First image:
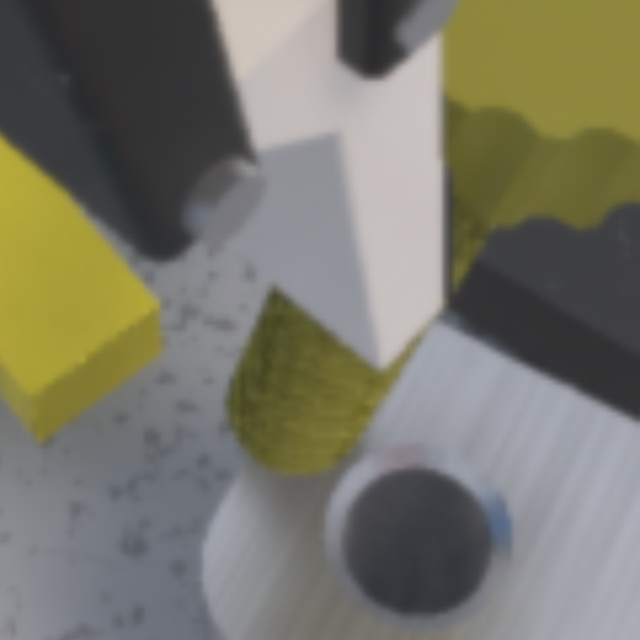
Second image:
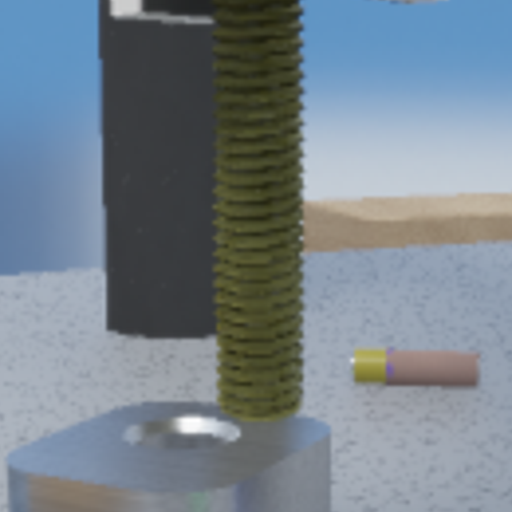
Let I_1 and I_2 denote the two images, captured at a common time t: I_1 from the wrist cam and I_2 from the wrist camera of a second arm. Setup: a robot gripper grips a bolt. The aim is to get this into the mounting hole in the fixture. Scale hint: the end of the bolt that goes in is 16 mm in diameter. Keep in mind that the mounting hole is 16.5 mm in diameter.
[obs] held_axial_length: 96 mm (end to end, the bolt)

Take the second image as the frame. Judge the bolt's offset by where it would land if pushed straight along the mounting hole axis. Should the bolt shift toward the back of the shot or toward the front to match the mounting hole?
Toward the front

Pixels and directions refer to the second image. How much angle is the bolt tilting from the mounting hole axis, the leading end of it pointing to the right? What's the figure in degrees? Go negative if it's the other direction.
0

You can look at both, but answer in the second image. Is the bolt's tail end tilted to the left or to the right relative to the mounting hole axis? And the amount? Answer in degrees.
0 deg

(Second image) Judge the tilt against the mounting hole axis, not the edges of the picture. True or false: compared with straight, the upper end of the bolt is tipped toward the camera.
True

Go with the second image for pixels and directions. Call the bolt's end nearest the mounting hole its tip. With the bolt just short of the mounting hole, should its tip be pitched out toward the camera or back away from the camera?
Out toward the camera

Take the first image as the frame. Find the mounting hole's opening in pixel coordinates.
(418, 534)

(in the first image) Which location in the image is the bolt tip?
(294, 409)

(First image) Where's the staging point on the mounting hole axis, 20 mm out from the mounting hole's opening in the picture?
(436, 469)

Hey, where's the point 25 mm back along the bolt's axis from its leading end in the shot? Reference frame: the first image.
(343, 316)

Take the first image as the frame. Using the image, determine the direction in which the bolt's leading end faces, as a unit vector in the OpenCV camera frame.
[-0.24, 0.54, 0.80]

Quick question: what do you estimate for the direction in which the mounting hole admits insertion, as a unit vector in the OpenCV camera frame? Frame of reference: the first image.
[-0.08, 0.55, 0.83]

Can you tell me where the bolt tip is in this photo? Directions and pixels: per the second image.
(260, 405)

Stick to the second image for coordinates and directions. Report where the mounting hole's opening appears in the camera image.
(182, 432)

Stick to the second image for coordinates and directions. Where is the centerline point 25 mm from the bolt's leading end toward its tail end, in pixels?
(259, 275)

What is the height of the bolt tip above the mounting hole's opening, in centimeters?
0.13

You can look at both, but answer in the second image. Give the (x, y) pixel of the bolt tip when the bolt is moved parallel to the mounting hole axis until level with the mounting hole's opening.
(260, 413)

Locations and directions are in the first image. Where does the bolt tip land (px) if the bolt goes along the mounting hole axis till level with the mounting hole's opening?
(294, 414)
